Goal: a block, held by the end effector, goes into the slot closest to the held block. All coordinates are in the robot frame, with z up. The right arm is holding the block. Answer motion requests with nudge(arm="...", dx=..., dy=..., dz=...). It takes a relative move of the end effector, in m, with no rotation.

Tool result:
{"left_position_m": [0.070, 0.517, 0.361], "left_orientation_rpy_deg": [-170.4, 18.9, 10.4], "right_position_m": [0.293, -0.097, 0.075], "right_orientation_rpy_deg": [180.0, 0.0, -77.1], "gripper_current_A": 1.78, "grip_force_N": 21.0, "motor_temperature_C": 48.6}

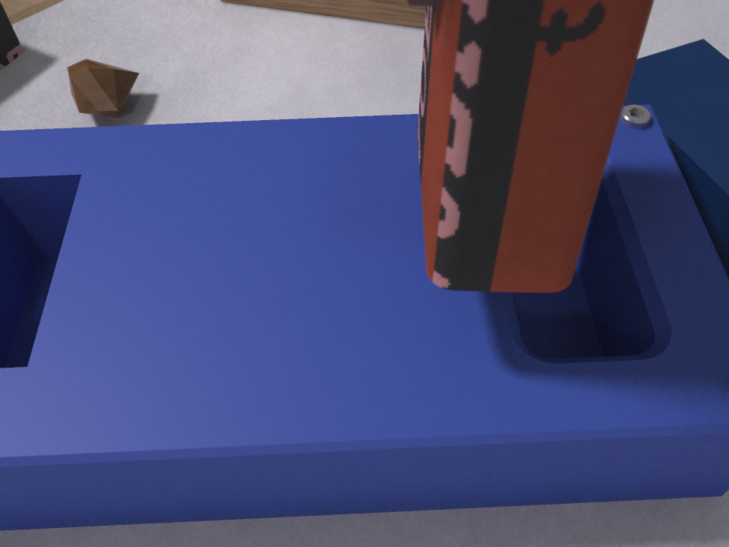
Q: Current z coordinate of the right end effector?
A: 0.075

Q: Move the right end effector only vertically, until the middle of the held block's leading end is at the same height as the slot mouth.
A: nudge(arm="right", dx=0.000, dy=0.000, dz=-0.013)

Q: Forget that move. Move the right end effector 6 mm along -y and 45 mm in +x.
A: nudge(arm="right", dx=0.045, dy=-0.006, dz=0.000)
